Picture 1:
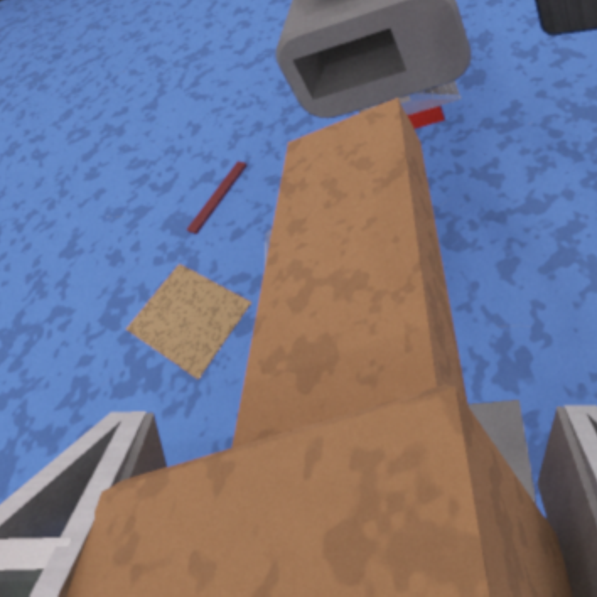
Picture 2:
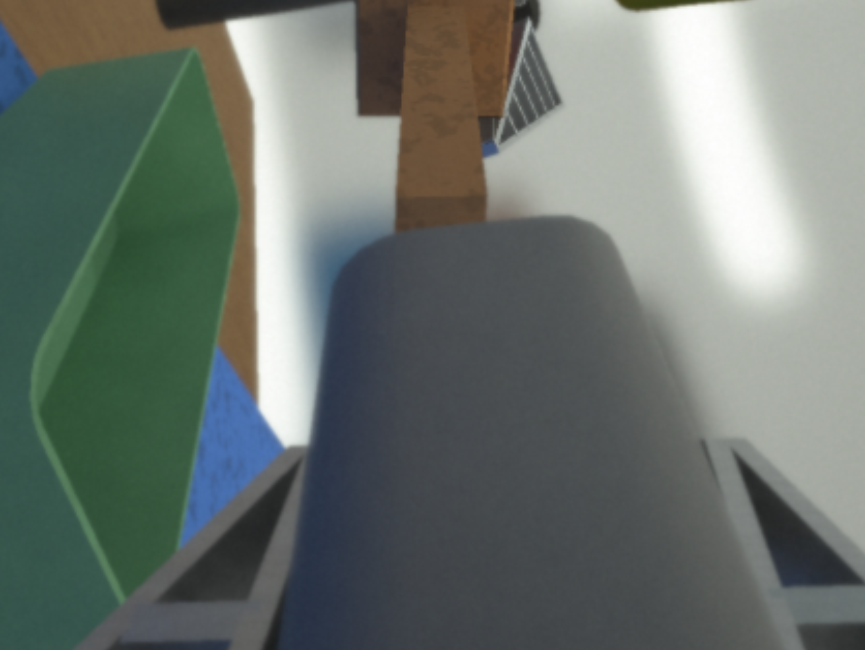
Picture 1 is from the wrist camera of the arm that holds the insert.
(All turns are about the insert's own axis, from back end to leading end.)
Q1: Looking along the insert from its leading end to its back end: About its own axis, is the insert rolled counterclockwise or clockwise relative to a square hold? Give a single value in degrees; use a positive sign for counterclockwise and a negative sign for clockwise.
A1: -26

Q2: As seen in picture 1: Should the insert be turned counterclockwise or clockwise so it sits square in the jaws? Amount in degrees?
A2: clockwise, 26°

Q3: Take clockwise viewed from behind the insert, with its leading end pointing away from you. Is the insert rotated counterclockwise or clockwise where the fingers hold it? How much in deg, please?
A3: counterclockwise, 26°

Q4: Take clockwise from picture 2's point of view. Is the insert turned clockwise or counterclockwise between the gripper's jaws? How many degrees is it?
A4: clockwise, 26°
